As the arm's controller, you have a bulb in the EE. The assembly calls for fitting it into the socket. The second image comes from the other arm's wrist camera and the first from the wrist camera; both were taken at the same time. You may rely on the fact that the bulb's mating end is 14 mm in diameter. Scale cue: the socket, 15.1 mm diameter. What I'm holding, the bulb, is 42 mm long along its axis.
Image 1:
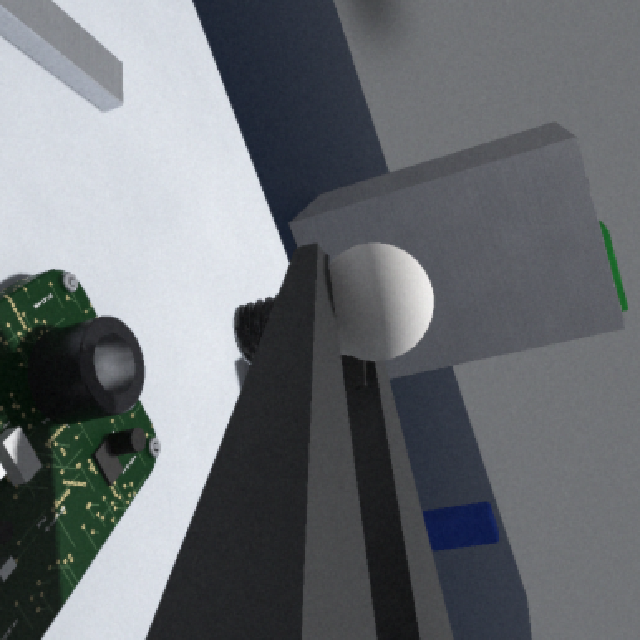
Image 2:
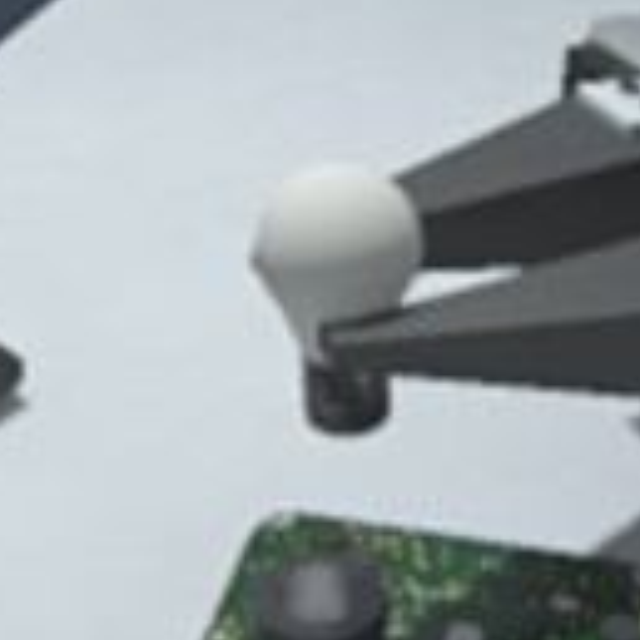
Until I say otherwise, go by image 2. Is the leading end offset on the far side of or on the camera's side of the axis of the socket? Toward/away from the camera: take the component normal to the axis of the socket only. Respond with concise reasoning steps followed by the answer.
Image 2: leading end at (348, 415), socket at (318, 592)
Image 1: leading end at (246, 335), socket at (115, 363)
Let g be the gap along the axis, d the offset away from image 2's camera, and s the offset to the right in image 2
s ≈ 4.3 mm
In image 2 it looks 27.3 mm out along the axis: 0.75 g + 0.66 d - 0.01 s = 27.3
In image 1 it looks 1.1 mm across the axis (down is positive): 0.82 d + 0.57 s = 1.1
Solving: g = 37.9 mm, d = -1.6 mm
Answer: camera's side
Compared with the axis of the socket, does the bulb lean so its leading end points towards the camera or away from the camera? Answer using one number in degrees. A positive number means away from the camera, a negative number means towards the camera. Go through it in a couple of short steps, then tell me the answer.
Leading end at (348, 415)
30 mm back along its center line: (337, 243)
If it were straight, that would be at (350, 246)
The difference has a component of 3.1 px away from the camera
At about 3.33 px/mm, that's 3.1 / 3.33 = 0.9 mm
Its rear end leans asin(0.9 / 30) = 2° that way, so its leading end points towards the camera
Answer: -2
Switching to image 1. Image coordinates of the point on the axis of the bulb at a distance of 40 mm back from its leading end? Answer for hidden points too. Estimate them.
(423, 288)
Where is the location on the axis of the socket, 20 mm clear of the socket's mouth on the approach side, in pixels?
(186, 345)
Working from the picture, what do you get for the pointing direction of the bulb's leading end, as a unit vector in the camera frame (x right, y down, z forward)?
[-0.94, 0.27, 0.21]
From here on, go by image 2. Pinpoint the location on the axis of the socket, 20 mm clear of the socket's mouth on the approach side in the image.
(319, 499)
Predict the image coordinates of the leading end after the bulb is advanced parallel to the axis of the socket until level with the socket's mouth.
(343, 599)
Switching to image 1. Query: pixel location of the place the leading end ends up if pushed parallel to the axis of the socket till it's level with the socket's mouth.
(104, 371)
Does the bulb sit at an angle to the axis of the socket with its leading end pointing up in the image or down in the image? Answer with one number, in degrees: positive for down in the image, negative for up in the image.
1
